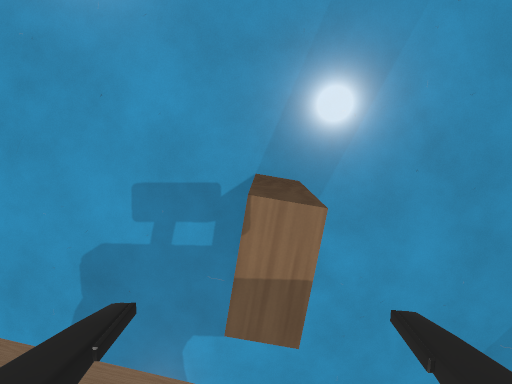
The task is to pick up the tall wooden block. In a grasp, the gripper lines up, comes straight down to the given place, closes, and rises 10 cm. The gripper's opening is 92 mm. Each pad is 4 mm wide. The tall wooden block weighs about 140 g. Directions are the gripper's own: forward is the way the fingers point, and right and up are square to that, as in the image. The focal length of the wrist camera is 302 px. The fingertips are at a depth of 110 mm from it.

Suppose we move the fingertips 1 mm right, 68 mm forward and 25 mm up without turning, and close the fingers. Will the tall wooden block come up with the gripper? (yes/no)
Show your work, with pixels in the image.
Open fingertips: (185, 205) and (345, 208)
Their height above the table: 59 mm
Way in: clear.
The fingers overlap it by 47 mm from their tips.
Width at the pads: 33 mm
Once gripped, the pads press on it head-on.
Weight: about 140 g
Center of mass: (271, 238), 20 mm horizontally from the middle of where it's gripped
The pads can hold that.
Answer: yes
